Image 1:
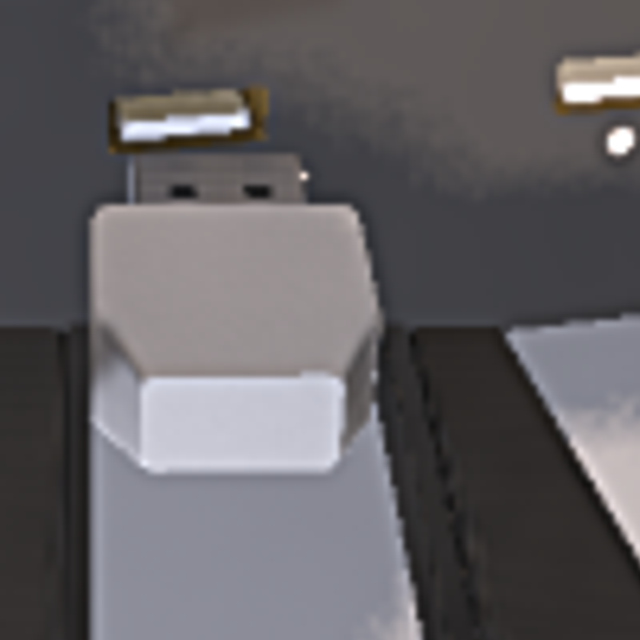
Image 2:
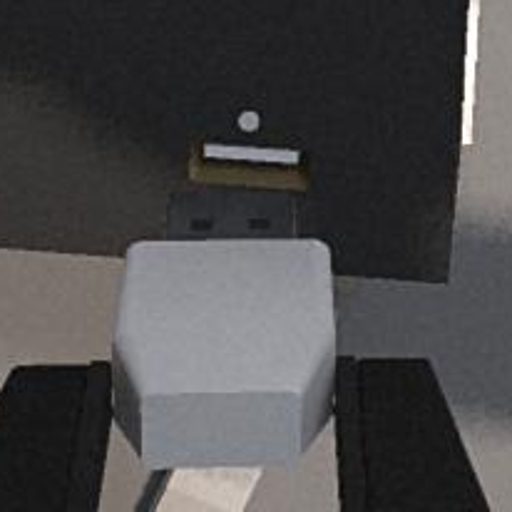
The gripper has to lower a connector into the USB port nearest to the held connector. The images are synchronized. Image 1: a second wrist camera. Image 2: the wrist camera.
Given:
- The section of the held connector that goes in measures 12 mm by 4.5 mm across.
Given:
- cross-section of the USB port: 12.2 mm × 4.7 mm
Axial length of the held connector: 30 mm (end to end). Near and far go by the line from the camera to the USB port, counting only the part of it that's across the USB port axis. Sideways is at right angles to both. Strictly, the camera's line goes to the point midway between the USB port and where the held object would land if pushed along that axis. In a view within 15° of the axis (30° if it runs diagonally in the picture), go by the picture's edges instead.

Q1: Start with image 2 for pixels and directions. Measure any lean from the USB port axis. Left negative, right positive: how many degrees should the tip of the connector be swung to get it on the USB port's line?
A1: 10°

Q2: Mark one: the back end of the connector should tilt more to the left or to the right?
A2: left

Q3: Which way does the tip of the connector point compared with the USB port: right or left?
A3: Left
